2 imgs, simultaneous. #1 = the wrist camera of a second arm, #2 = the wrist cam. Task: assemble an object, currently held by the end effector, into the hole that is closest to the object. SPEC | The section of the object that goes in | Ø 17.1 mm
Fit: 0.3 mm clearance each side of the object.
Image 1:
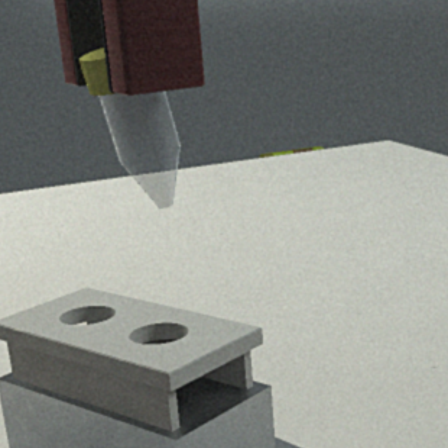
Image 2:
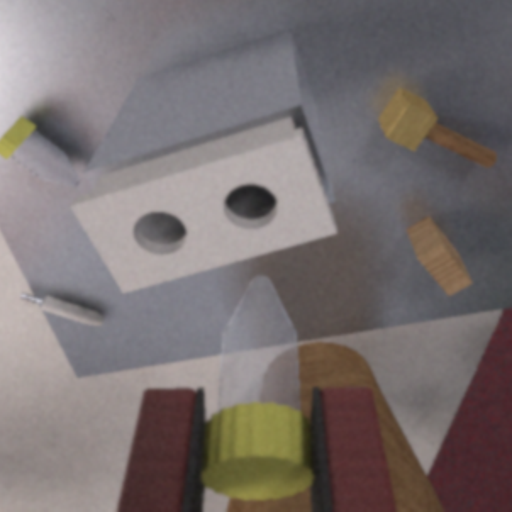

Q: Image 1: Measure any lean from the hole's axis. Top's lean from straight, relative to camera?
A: 4° toward the camera.

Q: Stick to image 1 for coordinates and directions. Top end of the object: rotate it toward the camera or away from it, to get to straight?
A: Away

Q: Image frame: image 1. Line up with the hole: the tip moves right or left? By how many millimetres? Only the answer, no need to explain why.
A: 5.9 mm left

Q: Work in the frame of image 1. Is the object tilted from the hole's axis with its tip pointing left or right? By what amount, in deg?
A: 10 degrees right

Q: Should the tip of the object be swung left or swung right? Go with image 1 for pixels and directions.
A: It should be swung left.

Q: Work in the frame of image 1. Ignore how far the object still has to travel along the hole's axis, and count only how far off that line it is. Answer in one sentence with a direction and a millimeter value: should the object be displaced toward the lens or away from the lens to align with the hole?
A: It should be displaced 1.2 mm away from the lens.

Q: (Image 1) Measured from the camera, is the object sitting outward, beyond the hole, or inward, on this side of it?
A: Inward
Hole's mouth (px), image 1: [158, 333]
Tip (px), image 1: [165, 205]
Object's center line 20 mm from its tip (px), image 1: [145, 136]
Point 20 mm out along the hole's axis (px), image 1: [151, 268]
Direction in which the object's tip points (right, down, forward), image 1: [0.22, 0.87, 0.45]
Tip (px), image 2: [260, 280]
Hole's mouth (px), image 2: [250, 207]
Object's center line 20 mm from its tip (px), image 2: [259, 356]
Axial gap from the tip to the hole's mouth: 38.3 mm
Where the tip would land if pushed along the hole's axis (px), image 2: [261, 194]
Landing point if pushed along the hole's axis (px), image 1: [179, 332]
